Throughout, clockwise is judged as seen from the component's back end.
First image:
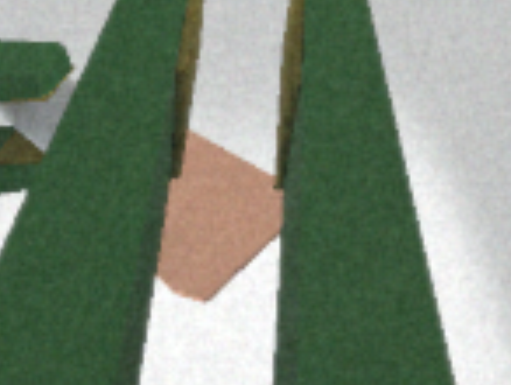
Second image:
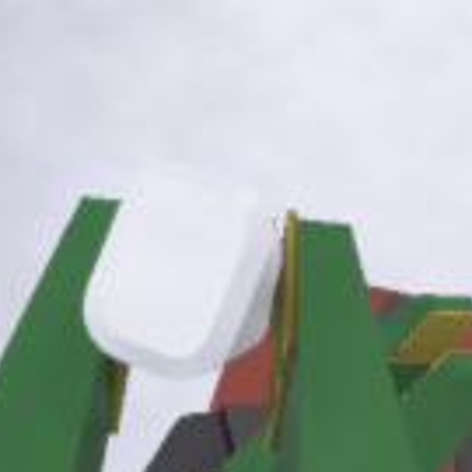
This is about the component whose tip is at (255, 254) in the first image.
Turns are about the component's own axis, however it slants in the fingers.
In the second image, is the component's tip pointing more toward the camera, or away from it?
away
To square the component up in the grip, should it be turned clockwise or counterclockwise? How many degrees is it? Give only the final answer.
counterclockwise, 16°
